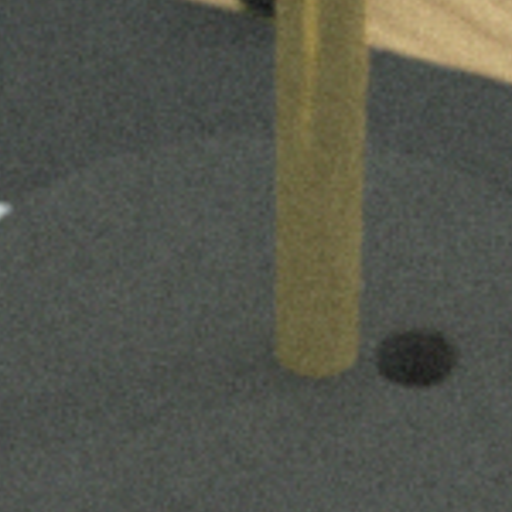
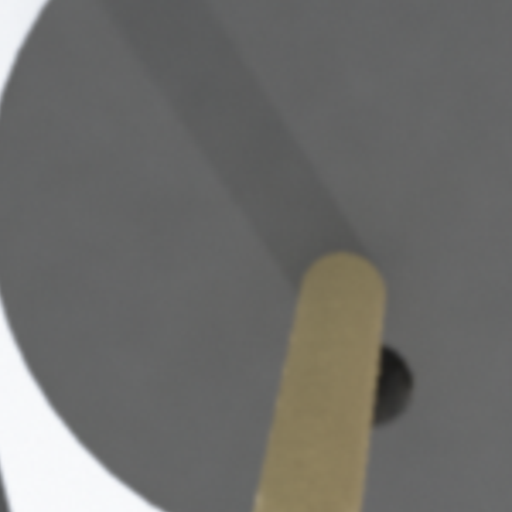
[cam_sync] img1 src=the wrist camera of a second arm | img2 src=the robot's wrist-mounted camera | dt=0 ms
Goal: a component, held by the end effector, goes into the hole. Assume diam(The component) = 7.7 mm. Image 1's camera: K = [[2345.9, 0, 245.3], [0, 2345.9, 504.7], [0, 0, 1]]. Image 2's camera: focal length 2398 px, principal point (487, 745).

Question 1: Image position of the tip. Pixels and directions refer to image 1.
(316, 349)
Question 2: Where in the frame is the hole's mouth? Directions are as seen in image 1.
(414, 356)
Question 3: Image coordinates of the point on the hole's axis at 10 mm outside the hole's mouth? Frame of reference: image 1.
(419, 273)
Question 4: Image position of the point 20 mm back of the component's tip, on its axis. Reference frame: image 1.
(319, 178)
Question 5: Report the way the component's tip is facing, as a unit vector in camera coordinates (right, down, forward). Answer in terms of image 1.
[0.01, 0.71, 0.71]
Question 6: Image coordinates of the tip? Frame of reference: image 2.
(343, 294)
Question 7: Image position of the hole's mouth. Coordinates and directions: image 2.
(368, 384)
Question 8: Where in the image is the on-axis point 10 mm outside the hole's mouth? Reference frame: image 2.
(363, 424)
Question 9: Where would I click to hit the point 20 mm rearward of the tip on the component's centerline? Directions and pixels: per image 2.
(330, 369)
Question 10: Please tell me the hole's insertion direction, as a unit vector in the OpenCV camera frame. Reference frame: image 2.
[0.00, -0.48, 0.88]
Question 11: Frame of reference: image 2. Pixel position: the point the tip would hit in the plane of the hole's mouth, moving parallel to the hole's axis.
(343, 291)
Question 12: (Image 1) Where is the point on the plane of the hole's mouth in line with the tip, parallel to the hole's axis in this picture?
(316, 356)
